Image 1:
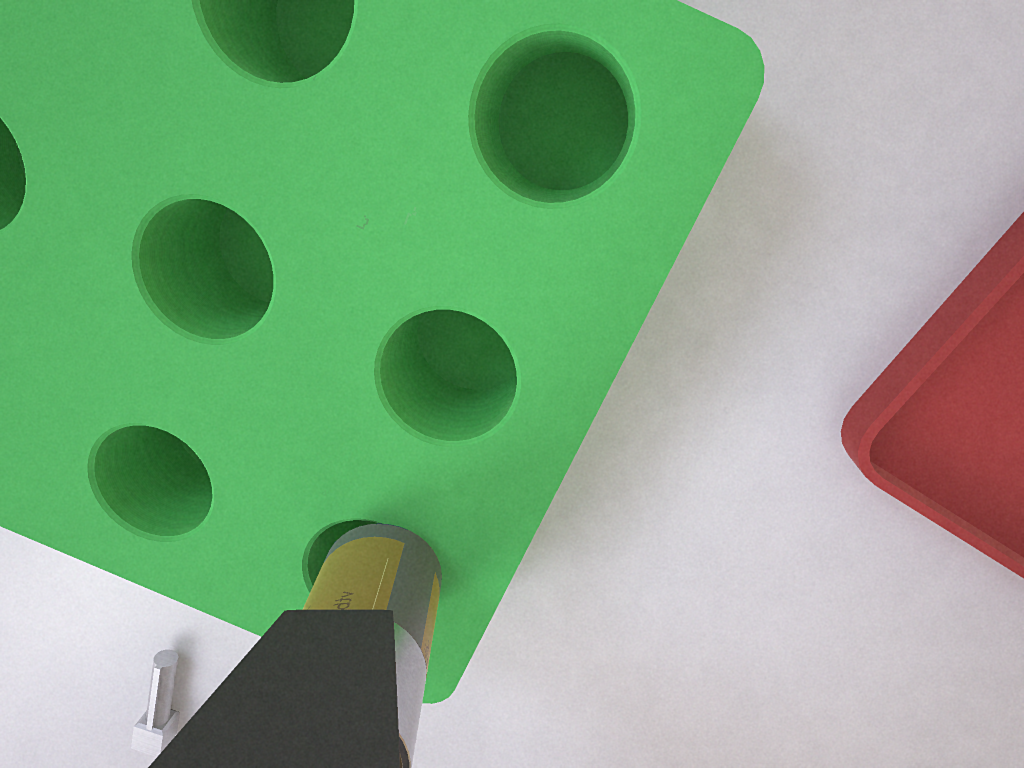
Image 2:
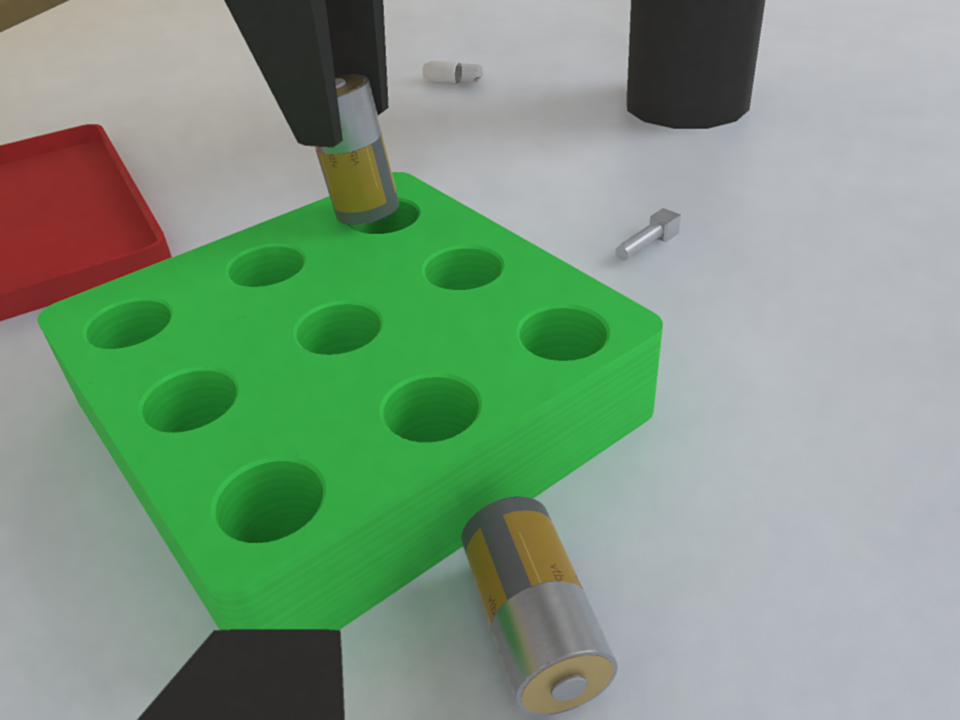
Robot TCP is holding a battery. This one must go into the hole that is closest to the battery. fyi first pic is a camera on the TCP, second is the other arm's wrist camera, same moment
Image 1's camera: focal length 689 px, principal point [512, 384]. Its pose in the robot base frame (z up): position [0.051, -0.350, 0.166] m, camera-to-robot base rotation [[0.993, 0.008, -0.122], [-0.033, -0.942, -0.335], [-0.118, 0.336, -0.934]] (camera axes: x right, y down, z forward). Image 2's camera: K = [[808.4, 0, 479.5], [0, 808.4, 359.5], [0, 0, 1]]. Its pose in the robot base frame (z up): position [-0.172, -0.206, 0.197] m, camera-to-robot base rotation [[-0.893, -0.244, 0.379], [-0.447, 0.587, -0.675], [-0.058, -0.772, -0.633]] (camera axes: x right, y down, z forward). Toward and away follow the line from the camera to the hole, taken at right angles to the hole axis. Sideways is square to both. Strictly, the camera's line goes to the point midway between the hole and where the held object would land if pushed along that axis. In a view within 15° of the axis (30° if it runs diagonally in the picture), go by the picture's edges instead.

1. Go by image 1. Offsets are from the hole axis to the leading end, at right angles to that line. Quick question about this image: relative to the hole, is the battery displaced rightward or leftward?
It's displaced rightward.

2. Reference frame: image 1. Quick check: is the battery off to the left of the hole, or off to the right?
It's off to the right.

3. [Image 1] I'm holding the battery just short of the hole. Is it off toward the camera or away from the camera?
It's off toward the camera.

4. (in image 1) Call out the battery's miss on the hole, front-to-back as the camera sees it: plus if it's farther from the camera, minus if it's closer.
-4.9 mm

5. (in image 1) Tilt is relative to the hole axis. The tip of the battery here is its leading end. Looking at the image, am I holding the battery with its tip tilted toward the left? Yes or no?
Yes

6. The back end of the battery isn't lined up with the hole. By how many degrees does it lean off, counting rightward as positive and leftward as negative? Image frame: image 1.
+5.6°

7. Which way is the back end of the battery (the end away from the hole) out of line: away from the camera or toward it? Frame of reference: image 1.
Toward it
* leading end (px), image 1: [383, 574]
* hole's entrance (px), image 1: [365, 576]
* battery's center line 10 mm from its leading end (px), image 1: [374, 602]
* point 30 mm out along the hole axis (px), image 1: [314, 672]
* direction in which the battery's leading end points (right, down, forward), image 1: [0.00, -0.32, 0.95]
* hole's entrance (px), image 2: [383, 214]
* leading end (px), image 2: [367, 209]
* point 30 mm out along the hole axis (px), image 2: [372, 144]
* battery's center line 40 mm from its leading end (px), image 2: [340, 112]
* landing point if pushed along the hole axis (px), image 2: [368, 215]
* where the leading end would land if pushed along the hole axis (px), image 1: [386, 567]

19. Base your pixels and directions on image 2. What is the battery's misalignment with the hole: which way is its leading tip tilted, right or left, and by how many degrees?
Right, 5.9 degrees

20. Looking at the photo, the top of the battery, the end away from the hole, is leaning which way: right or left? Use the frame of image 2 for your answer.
left
